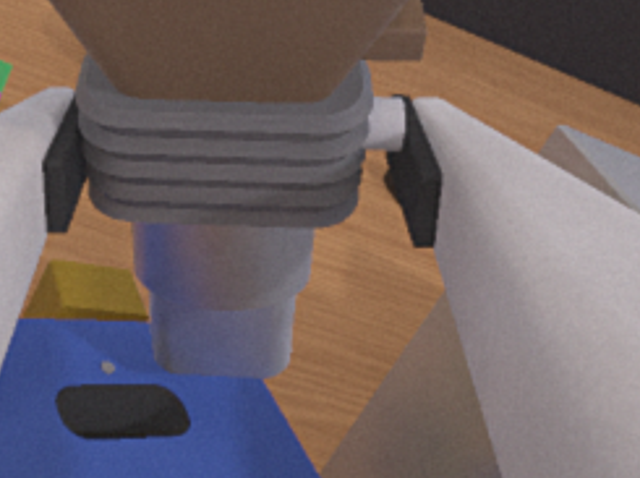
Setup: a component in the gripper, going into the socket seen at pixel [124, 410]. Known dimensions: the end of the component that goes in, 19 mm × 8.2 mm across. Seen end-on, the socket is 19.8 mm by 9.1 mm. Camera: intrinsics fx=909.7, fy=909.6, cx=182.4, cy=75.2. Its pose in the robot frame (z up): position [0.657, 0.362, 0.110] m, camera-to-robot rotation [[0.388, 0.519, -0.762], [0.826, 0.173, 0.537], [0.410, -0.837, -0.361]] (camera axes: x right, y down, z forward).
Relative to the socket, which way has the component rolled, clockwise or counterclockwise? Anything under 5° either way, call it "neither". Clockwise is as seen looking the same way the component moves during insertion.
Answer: clockwise
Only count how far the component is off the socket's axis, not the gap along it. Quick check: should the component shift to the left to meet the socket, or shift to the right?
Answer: It should shift to the left.
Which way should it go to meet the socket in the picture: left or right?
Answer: Left
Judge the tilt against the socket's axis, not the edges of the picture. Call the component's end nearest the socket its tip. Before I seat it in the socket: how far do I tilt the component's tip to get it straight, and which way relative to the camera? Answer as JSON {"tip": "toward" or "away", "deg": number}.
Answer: {"tip": "toward", "deg": 26}
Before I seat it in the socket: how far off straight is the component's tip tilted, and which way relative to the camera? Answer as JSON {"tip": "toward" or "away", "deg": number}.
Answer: {"tip": "away", "deg": 26}
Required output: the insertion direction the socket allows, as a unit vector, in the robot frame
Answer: [0.00, 0.00, -1.00]
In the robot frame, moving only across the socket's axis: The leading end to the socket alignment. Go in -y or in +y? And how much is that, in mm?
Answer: 12.0 mm -y
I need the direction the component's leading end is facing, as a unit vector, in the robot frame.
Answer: [-0.09, 0.50, -0.86]
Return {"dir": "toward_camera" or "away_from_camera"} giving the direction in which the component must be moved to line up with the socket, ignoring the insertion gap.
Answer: {"dir": "toward_camera"}
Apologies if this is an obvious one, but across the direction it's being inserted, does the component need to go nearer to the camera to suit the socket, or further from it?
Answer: nearer
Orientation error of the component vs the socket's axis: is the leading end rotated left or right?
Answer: right
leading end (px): (221, 351)
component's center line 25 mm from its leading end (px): (222, 233)
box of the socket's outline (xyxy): [55, 383, 190, 440]
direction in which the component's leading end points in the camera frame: [0.02, 0.76, 0.65]
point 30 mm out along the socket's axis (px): (220, 237)
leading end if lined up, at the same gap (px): (152, 360)
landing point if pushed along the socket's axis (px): (193, 398)
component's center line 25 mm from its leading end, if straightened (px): (303, 209)
